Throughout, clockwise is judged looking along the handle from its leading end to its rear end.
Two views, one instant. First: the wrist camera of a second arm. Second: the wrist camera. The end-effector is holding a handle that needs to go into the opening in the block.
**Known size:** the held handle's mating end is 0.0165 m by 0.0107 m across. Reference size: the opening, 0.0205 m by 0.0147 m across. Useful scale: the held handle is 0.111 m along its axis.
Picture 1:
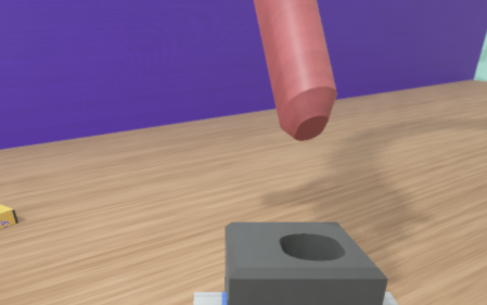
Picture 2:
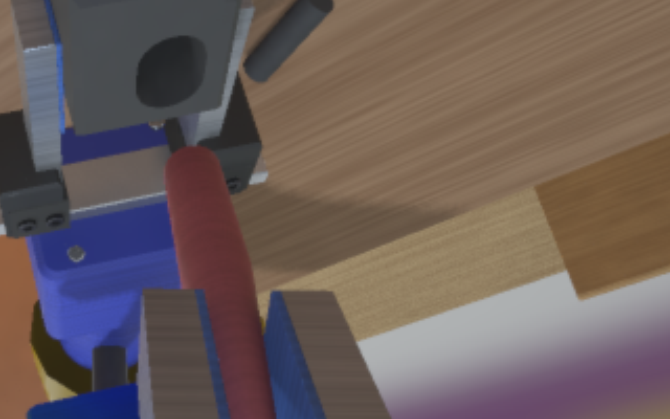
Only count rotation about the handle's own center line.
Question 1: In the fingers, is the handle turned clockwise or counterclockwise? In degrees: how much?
Clockwise, 11°

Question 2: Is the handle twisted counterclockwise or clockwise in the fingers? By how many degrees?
Clockwise, 11°
